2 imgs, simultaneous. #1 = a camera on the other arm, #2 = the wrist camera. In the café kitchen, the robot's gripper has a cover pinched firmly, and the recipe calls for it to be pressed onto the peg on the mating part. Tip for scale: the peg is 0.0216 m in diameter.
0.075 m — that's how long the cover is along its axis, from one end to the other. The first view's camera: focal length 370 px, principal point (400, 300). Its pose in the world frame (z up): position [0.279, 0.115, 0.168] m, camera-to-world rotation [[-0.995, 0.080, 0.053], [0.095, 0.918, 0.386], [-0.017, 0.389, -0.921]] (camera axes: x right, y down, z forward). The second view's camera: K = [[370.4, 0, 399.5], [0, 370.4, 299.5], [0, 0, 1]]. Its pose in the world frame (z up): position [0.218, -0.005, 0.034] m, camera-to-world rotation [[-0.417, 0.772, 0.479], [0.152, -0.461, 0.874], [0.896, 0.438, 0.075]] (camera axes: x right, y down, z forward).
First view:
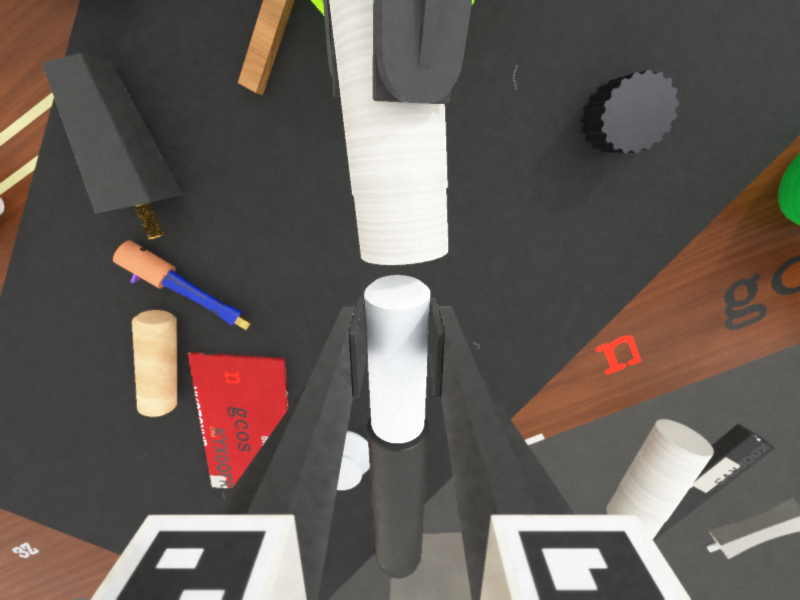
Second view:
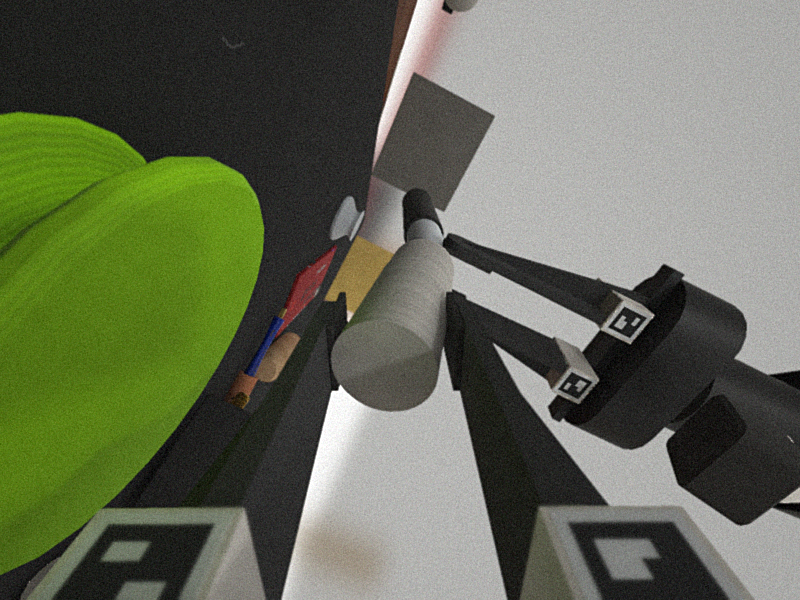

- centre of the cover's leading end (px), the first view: (404, 253)
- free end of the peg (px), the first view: (397, 287)
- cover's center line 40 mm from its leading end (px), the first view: (394, 120)
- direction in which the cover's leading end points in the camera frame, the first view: [0.08, 0.94, 0.34]
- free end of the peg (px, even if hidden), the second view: (431, 273)
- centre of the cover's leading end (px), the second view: (422, 269)
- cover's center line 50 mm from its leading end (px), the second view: (401, 323)
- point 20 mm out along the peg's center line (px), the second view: (435, 290)
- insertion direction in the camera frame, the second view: [0.00, -0.44, 0.90]
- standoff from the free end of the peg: 8.8 mm
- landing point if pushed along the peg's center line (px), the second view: (420, 263)
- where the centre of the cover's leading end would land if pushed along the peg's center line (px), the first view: (404, 277)
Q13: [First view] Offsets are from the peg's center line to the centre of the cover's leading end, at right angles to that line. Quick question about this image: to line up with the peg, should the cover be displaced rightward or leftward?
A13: It should be displaced leftward.
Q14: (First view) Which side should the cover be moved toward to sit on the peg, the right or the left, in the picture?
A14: left
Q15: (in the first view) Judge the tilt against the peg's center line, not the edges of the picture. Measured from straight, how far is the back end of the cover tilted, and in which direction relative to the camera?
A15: 10°, away from the camera
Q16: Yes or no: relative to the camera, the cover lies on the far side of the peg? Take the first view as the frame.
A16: Yes
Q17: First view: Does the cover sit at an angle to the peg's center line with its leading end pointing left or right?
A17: right
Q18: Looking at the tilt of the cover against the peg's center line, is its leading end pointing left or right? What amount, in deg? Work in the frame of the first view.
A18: right, 5°
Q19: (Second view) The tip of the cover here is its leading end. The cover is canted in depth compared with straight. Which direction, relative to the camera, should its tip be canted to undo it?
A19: Toward the camera
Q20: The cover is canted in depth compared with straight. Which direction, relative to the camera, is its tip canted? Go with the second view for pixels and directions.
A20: Away from the camera
